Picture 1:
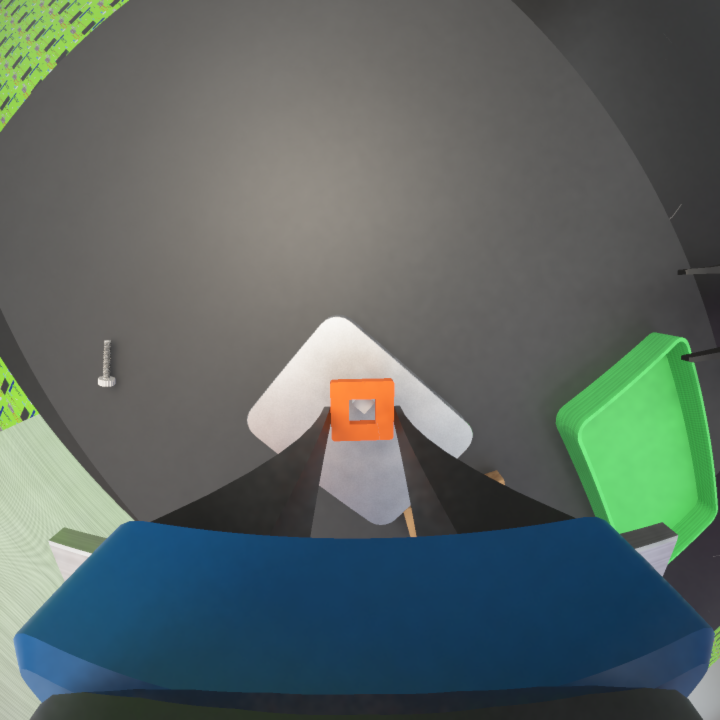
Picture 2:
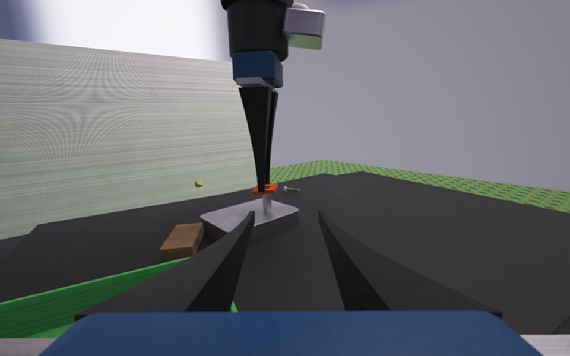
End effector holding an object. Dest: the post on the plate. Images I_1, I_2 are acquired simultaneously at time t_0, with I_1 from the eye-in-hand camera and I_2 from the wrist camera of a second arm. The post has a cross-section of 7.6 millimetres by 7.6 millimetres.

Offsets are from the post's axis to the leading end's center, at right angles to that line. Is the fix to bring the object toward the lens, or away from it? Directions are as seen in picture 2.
Toward the lens, 1.1 mm.
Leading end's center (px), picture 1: (361, 408)
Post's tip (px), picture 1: (363, 403)
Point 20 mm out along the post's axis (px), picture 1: (364, 417)
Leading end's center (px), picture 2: (265, 191)
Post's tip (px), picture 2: (266, 194)
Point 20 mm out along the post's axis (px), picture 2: (265, 178)
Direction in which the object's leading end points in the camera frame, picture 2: [0.10, 0.96, 0.24]
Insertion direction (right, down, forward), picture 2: [0.04, 0.98, 0.21]
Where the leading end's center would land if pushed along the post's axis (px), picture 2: (265, 194)
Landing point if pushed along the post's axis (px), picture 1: (361, 405)
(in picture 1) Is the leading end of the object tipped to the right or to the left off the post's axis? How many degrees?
2.1 degrees left
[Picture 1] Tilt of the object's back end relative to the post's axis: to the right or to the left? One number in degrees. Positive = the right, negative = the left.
2.1
